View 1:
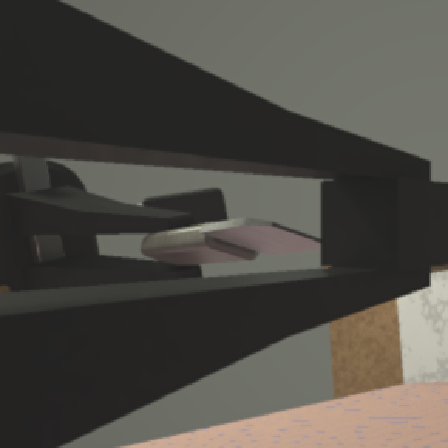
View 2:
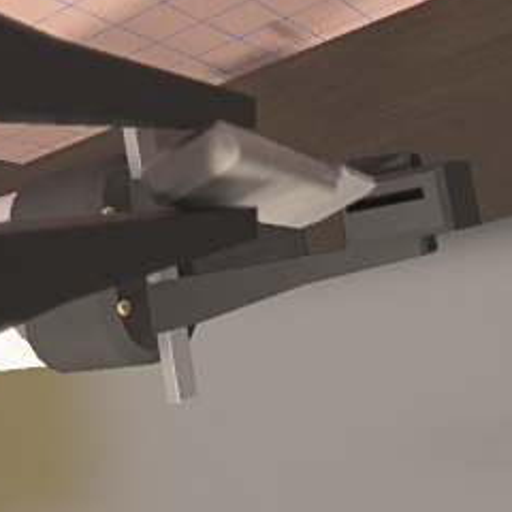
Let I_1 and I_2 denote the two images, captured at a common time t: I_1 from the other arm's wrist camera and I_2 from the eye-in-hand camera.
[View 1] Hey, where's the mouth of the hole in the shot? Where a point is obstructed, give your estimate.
(359, 232)
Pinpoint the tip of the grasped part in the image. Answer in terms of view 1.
(297, 232)
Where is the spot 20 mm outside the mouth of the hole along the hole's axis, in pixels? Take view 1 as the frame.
(305, 232)
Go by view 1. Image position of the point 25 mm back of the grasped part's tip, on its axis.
(255, 238)
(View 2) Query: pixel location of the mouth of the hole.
(383, 200)
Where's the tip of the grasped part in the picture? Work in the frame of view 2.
(343, 205)
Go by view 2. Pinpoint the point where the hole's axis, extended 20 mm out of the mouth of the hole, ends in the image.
(352, 203)
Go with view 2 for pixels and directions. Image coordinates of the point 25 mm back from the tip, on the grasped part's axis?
(317, 198)
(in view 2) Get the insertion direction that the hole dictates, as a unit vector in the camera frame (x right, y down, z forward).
[0.53, -0.02, 0.85]
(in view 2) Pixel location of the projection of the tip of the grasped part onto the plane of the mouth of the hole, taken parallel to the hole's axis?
(372, 202)
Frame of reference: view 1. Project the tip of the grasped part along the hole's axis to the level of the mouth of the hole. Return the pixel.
(350, 233)
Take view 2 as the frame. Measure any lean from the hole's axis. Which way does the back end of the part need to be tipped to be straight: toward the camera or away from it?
The back end needs to be tipped away from the camera.
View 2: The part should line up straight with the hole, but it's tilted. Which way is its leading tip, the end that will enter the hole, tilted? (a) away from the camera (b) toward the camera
a
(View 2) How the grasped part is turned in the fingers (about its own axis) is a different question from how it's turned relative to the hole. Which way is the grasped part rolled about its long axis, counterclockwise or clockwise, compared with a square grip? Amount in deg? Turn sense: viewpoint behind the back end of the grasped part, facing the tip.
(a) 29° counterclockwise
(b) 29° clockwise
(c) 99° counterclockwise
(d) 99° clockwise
a
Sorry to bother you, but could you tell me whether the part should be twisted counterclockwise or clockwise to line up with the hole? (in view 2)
Clockwise
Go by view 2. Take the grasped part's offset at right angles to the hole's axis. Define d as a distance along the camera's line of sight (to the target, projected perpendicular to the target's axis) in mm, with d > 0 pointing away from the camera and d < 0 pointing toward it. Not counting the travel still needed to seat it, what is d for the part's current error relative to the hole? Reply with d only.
3.5
